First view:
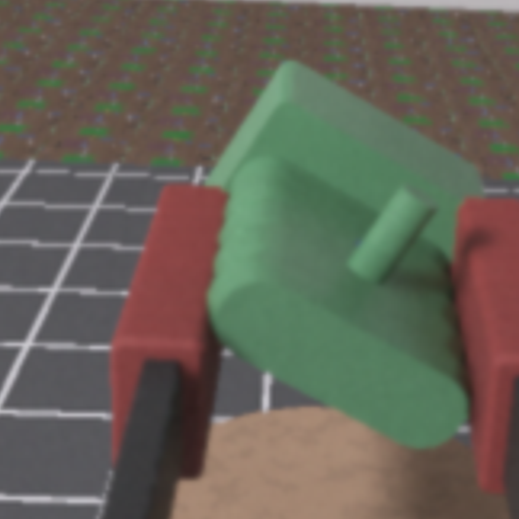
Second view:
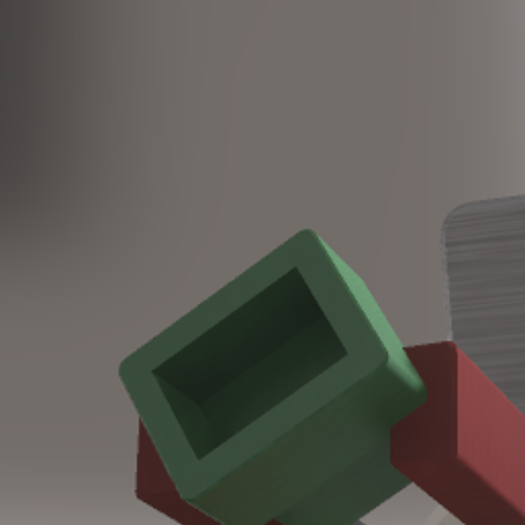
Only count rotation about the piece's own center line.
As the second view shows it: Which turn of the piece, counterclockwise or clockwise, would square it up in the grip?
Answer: clockwise
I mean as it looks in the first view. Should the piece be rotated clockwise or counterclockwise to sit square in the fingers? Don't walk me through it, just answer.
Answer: counterclockwise
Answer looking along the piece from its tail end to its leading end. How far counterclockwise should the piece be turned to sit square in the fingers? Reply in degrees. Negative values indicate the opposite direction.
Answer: 29
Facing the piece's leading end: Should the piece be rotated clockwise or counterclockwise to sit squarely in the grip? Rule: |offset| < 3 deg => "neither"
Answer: clockwise
